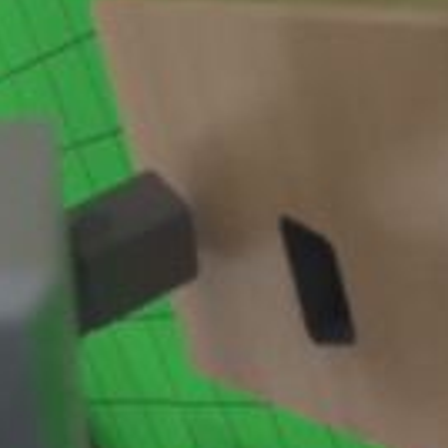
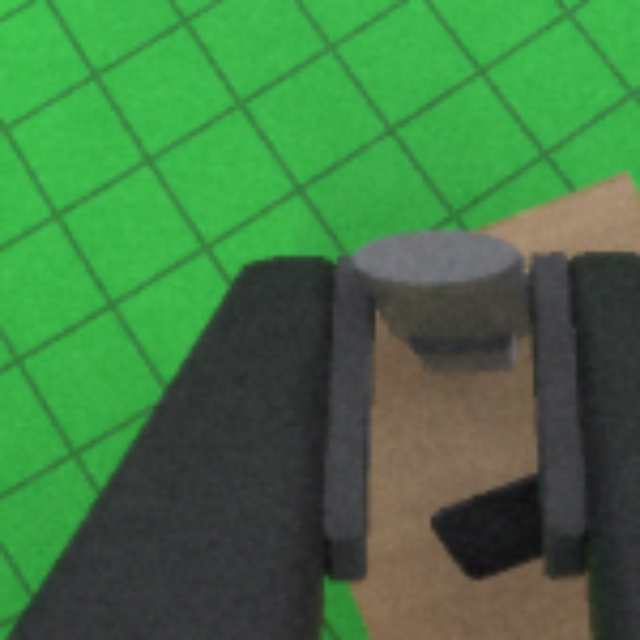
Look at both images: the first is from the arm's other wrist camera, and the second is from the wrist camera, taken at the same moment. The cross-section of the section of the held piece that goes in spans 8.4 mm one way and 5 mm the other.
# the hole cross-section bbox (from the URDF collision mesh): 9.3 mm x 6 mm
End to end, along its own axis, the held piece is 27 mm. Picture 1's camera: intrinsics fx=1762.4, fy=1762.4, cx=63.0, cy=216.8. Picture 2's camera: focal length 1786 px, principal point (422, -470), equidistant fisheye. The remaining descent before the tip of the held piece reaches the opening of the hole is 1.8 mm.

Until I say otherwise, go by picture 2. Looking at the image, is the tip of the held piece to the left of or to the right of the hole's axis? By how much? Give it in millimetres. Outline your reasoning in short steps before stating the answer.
Tip at (469, 339), hole at (503, 528)
Gap along the axis ≈ 1.8 mm
Pushed straight in, it lands at (469, 344)
Its miss has a component of 32.2 px left
Scale that way ≈ 14.17 px/mm
Offset = 32.2 / 14.17 = 2.3 mm
Answer: Left, 2.3 mm
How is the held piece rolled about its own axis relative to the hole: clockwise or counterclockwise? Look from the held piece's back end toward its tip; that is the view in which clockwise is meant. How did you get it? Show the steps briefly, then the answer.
Across its tip, its midline runs from (411, 340) to (526, 337)
Matched to the hole, that would run from (415, 360) to (522, 318)
So it's rolled about 20° clockwise
Answer: Clockwise
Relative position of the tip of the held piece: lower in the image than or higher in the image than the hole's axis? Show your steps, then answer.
Tip at (469, 339), hole at (503, 528)
Gap along the axis ≈ 1.8 mm
Pushed straight in, it lands at (469, 344)
Its miss has a component of 185.0 px toward the top of the picture
Scale that way ≈ 13.44 px/mm
Offset = 185.0 / 13.44 = 13.8 mm
Answer: Higher
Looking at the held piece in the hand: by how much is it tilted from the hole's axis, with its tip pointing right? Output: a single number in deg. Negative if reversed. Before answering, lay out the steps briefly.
Tip at (469, 339)
20 mm back along its center line: (445, 281)
If it were straight, that would be at (466, 277)
The difference has a component of 21.2 px left
At about 16.51 px/mm, that's 21.2 / 16.51 = 1.3 mm
Its back end leans asin(1.3 / 20) = 4° that way, so its tip points right
Answer: +4
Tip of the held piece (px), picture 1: (175, 227)
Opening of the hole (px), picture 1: (318, 285)
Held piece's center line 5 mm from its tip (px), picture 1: (116, 258)
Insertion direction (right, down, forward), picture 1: [0.85, -0.36, 0.38]
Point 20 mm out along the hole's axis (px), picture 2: (506, 500)
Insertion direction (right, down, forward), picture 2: [0.03, 0.60, 0.80]
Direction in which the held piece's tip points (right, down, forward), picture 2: [0.10, 0.59, 0.80]
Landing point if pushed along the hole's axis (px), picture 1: (197, 218)
